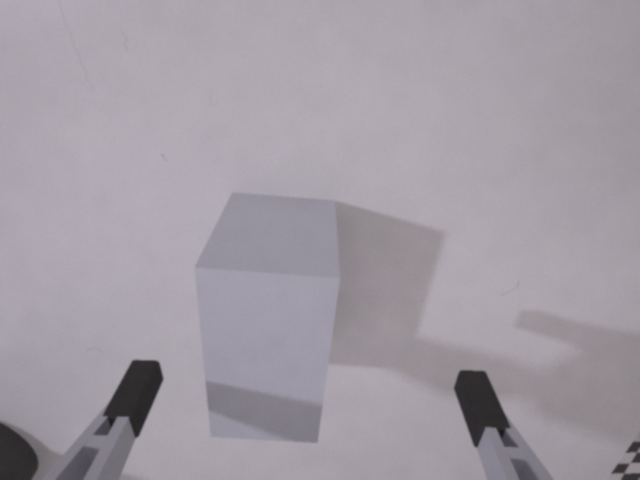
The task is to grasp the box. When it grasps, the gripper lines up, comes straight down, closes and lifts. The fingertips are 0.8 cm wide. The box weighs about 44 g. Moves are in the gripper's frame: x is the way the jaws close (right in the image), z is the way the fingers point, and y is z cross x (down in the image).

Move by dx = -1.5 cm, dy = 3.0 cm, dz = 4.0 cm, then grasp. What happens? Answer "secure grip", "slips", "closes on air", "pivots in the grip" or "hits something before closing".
secure grip

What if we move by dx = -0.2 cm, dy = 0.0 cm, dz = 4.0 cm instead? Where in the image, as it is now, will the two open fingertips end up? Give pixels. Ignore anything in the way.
(191, 296) and (424, 304)

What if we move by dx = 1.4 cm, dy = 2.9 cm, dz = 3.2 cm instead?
(229, 359) and (452, 366)
